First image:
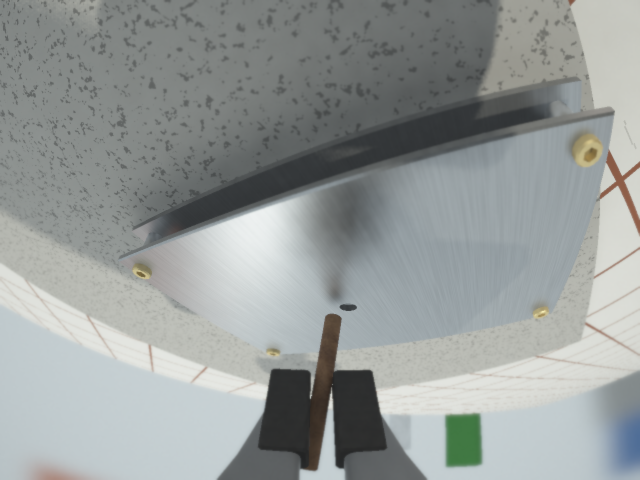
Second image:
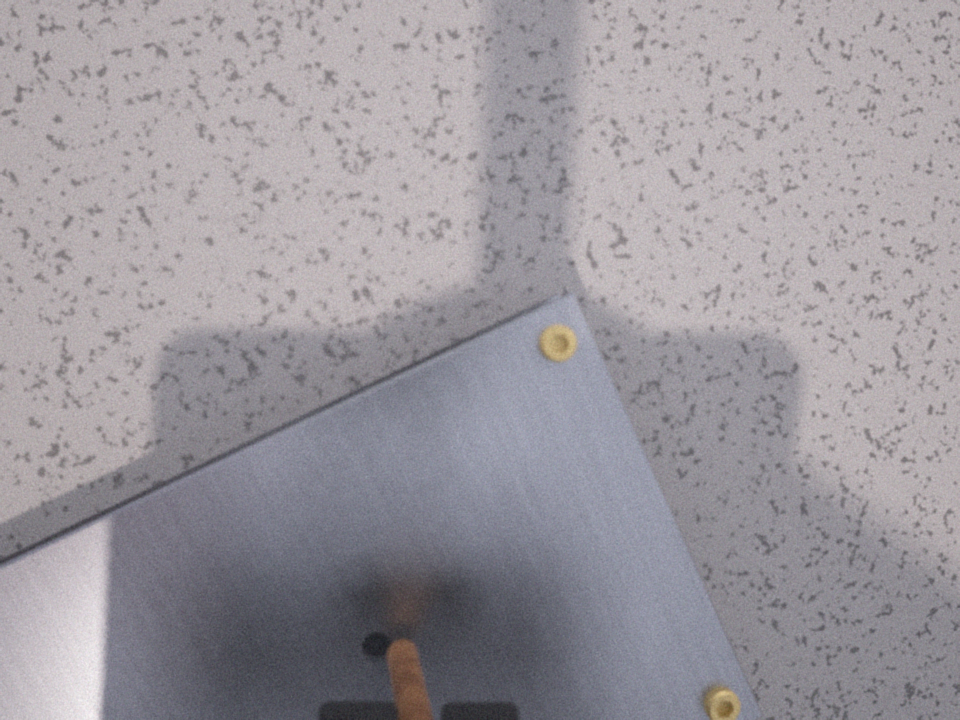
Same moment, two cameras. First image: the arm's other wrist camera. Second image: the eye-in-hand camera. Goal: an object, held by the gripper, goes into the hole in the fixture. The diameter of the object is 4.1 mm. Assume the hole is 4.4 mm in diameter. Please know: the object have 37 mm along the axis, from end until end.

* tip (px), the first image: x=333, y=316
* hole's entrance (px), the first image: x=348, y=307
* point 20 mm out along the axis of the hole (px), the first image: x=345, y=386
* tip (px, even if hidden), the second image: x=401, y=652
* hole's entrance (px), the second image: x=376, y=647
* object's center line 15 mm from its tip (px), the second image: x=414, y=717
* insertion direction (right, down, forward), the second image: [-0.12, -0.07, 0.99]
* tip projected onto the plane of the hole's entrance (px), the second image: x=401, y=643
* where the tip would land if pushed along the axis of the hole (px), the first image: x=334, y=307

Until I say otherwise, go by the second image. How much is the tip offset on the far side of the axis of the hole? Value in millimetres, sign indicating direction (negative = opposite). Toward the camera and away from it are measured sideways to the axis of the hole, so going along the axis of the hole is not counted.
0

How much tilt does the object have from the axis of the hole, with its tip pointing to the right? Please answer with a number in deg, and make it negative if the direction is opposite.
-5

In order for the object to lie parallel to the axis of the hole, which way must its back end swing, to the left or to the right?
left

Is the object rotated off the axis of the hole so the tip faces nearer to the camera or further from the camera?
nearer

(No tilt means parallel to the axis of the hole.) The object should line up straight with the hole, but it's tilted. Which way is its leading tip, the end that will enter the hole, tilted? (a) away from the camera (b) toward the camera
b
